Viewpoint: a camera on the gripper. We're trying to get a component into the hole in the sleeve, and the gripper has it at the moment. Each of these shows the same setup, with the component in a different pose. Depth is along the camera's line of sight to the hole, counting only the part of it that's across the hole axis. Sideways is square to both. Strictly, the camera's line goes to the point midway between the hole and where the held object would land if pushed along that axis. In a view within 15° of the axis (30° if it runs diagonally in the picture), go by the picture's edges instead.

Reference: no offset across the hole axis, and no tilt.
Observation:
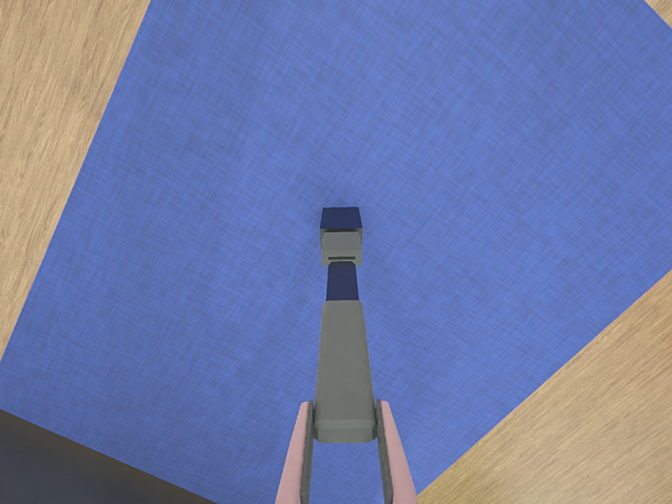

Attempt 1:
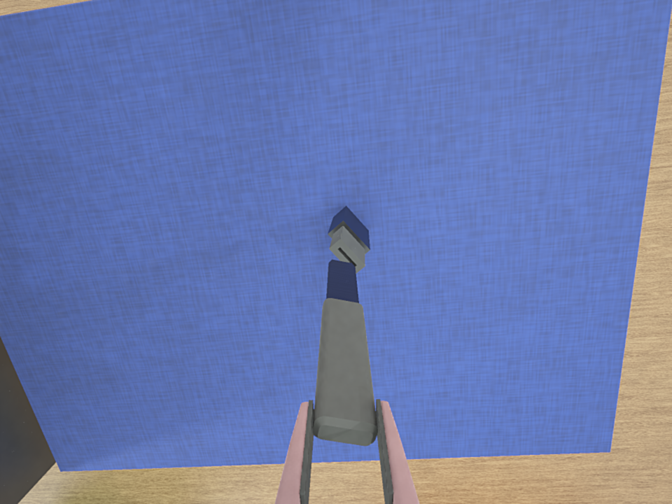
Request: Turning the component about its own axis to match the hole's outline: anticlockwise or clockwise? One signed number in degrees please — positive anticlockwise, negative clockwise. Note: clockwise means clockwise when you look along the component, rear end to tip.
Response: -36
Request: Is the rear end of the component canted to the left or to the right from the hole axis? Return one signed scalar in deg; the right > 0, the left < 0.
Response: 4

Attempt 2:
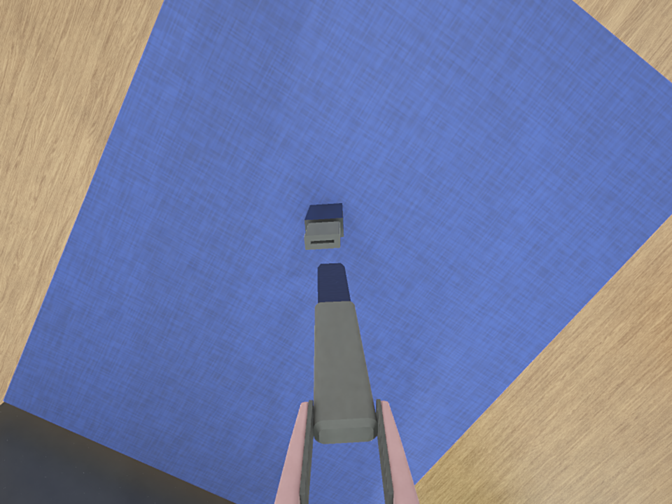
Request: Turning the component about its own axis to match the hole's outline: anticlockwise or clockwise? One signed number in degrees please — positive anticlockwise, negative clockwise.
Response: 2
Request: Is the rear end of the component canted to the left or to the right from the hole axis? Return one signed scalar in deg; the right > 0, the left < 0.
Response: 4

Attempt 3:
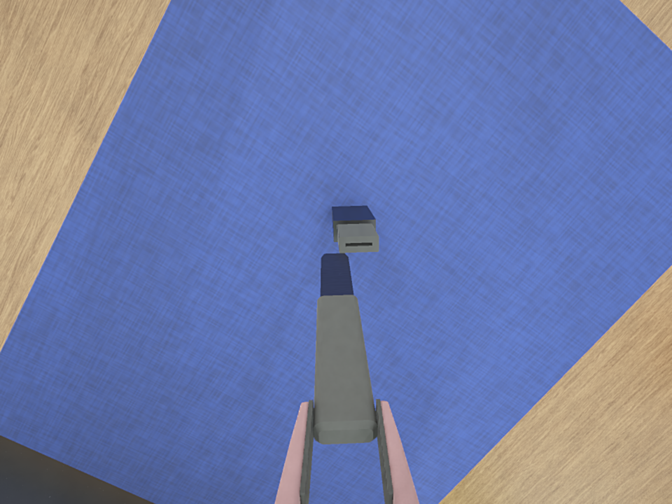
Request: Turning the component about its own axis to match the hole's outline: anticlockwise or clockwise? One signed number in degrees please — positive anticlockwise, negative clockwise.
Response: 0

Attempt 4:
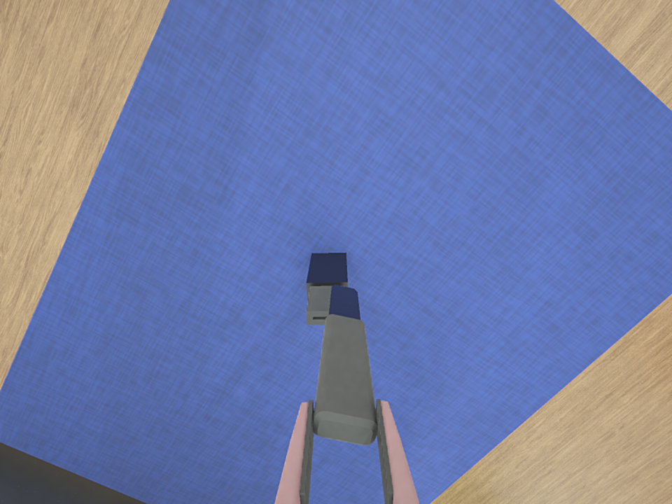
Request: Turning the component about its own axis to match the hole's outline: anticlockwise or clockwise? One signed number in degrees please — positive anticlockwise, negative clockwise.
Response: 13
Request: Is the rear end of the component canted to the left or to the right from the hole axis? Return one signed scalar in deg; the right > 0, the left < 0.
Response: -1

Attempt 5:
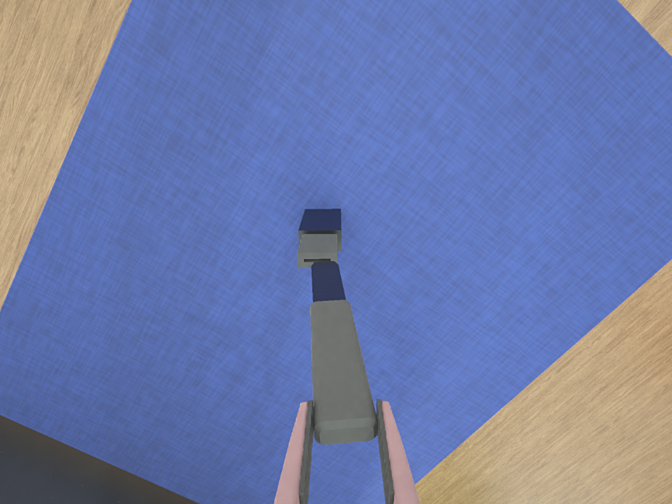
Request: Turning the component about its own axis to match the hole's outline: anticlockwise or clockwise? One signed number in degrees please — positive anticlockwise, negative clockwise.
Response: -1
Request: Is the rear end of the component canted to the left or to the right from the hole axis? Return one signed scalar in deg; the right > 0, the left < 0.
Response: 5

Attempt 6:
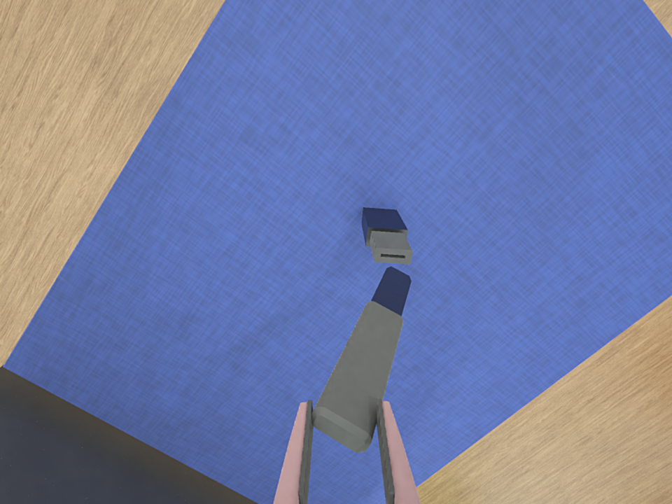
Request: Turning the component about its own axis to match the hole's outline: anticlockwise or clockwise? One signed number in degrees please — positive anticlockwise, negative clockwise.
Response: 19
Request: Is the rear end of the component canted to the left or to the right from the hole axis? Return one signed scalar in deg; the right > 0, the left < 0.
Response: -15
